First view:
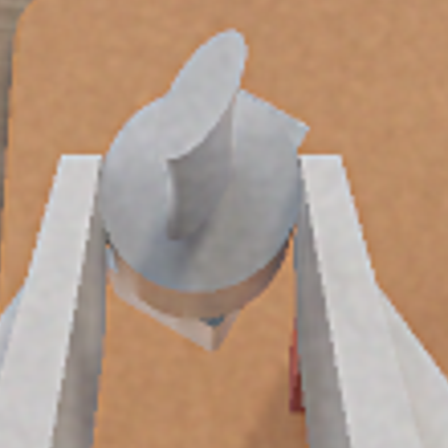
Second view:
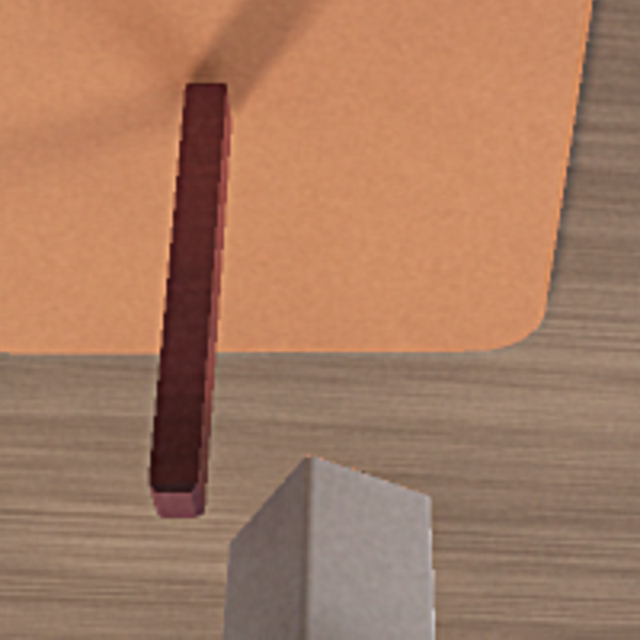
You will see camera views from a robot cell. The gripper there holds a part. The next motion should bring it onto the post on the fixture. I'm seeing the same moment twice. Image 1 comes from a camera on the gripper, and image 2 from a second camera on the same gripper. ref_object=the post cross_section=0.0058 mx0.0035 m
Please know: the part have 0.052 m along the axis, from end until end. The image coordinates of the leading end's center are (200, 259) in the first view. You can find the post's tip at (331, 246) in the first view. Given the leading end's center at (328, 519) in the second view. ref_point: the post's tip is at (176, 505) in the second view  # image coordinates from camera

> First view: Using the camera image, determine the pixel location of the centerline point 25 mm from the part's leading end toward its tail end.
(200, 197)
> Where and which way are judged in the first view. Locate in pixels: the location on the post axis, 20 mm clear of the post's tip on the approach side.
(350, 137)
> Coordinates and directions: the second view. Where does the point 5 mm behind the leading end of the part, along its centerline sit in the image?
(327, 584)
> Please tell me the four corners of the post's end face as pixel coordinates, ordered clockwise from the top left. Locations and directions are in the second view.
(155, 492), (190, 492), (196, 517), (162, 518)
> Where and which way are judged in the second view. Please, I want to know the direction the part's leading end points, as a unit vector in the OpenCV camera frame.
[-0.02, -0.57, 0.82]
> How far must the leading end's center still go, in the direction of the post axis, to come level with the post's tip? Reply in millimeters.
1.8 mm
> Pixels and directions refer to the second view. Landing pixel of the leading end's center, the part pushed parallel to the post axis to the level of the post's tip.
(328, 493)
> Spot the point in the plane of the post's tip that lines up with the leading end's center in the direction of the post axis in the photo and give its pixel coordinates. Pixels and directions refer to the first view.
(200, 268)
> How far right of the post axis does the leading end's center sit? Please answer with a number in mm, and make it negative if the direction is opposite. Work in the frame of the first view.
-10.7
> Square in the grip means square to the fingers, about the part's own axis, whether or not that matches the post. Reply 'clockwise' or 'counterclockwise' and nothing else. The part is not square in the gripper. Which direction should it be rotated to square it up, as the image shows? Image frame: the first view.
counterclockwise
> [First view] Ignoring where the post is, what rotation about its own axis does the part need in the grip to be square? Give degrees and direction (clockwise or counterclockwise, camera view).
30° counterclockwise
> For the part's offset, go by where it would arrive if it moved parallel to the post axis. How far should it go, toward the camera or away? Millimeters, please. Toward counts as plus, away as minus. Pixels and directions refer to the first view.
-3.2 mm
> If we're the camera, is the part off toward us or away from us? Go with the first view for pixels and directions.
toward us
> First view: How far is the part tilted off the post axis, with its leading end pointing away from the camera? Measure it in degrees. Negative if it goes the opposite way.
13
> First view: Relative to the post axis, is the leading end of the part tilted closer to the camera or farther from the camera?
Farther
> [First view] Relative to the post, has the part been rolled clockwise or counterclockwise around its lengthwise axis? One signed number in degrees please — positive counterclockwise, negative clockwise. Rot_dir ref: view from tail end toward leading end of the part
-30
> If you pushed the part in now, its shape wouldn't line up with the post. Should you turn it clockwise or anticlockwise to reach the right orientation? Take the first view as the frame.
Turn it anticlockwise.
